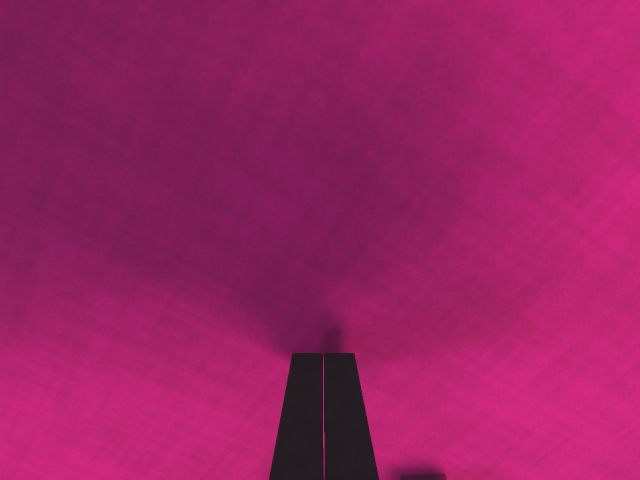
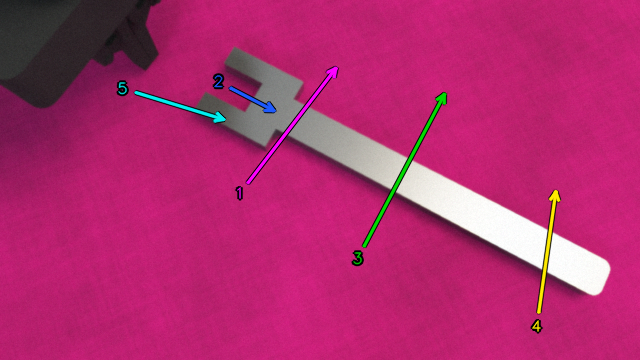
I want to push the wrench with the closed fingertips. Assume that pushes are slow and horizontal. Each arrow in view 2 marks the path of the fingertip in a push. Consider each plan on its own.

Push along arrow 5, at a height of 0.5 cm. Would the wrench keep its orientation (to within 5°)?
Yes.

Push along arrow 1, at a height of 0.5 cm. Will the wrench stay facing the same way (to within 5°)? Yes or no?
No

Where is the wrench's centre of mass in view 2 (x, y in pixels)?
[382, 168]
